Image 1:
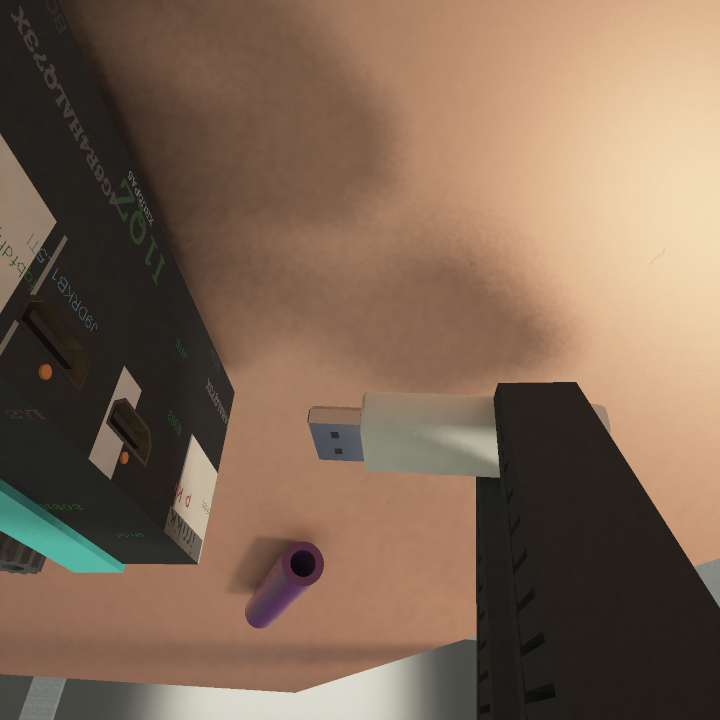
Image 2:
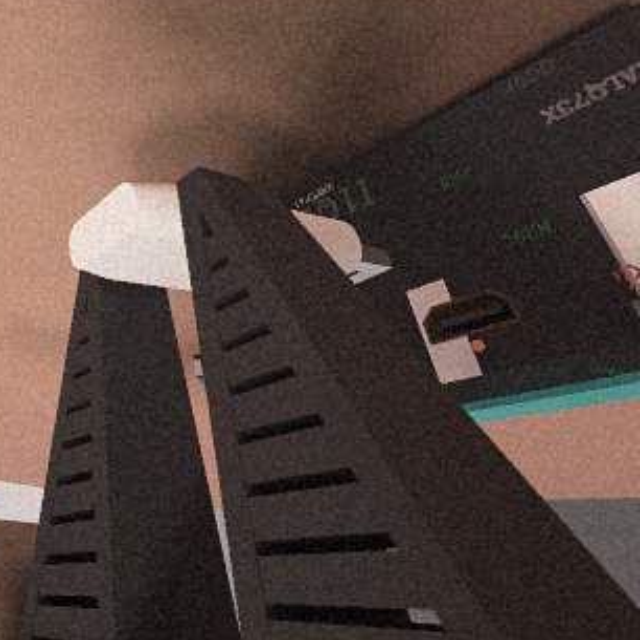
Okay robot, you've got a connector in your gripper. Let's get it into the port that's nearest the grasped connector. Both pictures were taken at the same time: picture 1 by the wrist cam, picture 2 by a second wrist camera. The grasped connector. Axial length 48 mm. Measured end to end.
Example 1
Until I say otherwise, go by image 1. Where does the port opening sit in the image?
(132, 430)

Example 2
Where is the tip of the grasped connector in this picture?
(314, 430)

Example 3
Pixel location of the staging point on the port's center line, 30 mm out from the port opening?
(301, 428)

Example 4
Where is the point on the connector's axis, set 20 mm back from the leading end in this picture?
(427, 435)

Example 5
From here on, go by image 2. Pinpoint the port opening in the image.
(466, 315)

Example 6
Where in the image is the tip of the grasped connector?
(349, 271)

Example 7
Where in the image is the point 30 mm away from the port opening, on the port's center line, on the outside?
(344, 286)

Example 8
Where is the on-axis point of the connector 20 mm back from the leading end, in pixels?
(255, 254)

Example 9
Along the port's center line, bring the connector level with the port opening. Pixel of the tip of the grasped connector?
(480, 304)

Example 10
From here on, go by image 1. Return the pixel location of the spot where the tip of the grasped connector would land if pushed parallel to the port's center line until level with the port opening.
(141, 432)

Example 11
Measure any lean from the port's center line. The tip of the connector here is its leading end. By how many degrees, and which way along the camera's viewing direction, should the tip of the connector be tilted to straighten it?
2° toward the camera

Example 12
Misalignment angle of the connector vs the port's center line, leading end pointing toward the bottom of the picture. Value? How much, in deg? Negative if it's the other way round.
-3

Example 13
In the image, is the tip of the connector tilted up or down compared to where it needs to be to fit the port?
up

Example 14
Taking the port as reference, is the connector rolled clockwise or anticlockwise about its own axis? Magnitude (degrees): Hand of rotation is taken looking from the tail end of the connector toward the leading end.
2 deg anticlockwise

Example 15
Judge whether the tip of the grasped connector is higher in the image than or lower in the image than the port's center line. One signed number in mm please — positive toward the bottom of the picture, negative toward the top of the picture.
0.4

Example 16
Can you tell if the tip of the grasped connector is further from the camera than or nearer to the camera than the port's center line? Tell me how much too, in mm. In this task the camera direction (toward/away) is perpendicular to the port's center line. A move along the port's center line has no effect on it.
3.2 mm further

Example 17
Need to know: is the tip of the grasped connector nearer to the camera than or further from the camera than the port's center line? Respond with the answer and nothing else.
Further
